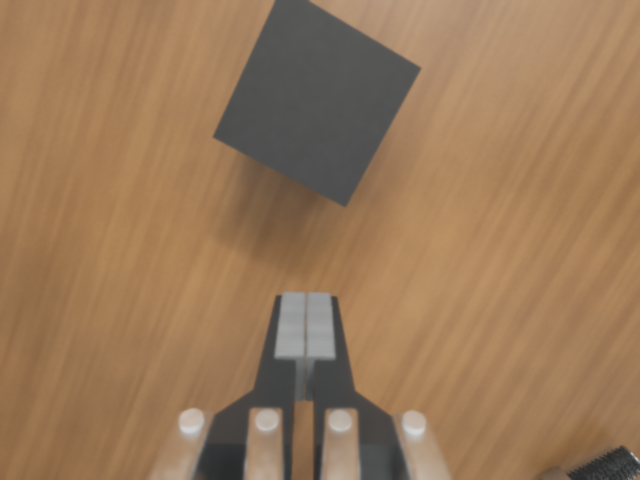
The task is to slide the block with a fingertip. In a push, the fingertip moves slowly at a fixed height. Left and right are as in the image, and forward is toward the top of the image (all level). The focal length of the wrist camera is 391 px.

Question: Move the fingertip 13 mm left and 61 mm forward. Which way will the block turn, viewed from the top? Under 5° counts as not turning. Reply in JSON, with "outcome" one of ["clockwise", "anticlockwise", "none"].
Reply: {"outcome": "clockwise"}

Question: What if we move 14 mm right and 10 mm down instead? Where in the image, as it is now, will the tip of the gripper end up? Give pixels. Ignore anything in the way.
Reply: [347, 301]

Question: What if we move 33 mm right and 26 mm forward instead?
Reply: [410, 235]

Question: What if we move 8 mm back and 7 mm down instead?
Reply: [306, 328]

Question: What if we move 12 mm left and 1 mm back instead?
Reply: [268, 316]

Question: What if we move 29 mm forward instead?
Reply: [305, 224]

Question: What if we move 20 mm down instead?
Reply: [306, 291]

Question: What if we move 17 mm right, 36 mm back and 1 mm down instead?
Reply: [356, 410]
